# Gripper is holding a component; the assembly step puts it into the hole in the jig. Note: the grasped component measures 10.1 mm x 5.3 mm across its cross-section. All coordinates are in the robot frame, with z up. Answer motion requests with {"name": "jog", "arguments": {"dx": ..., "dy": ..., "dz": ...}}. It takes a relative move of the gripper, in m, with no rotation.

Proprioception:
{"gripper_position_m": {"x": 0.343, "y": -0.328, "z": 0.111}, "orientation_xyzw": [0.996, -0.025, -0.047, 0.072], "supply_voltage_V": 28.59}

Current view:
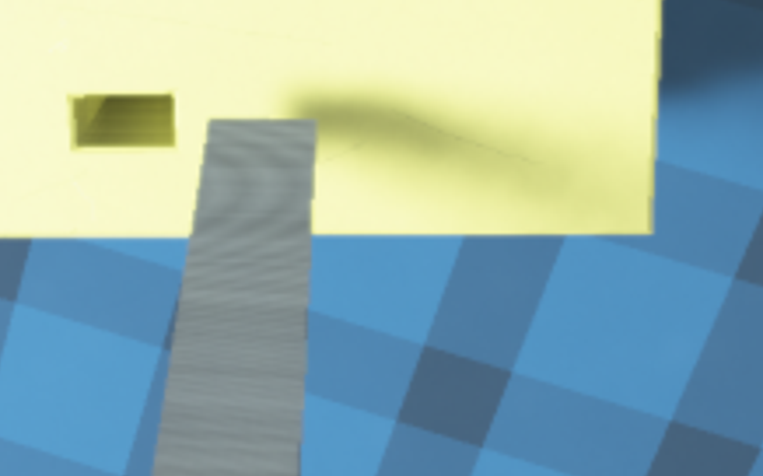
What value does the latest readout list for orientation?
[0.996, -0.025, -0.047, 0.072]

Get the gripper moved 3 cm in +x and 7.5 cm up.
{"name": "jog", "arguments": {"dx": 0.030, "dy": 0.000, "dz": 0.075}}
